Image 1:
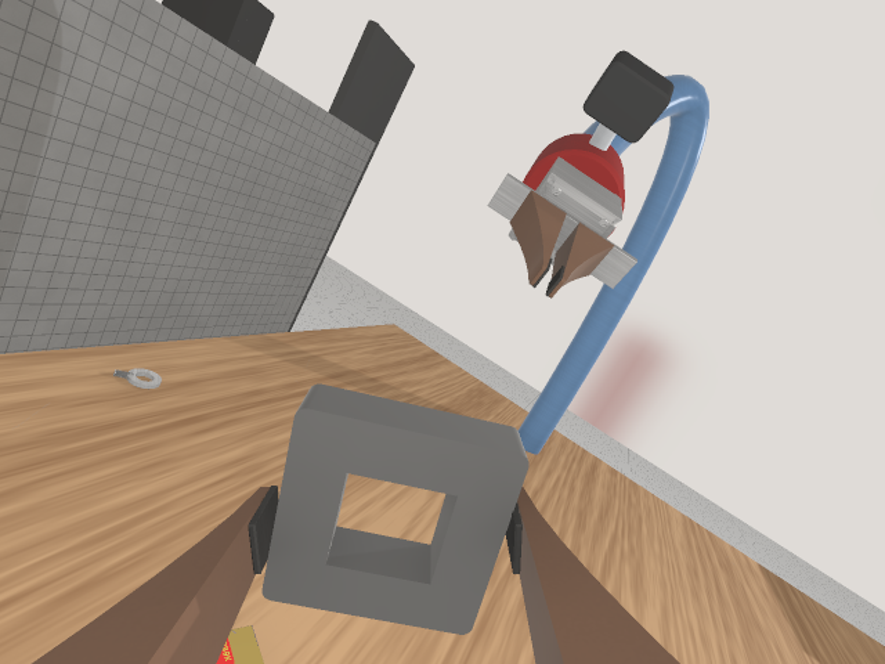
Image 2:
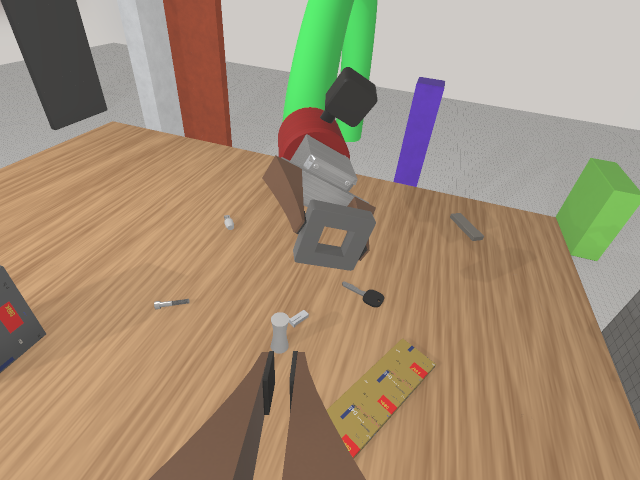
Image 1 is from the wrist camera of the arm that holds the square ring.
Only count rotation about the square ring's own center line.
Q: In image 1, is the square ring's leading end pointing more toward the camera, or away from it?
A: Away

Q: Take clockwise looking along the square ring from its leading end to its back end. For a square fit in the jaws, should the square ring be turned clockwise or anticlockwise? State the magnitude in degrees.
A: Clockwise, 14.4°
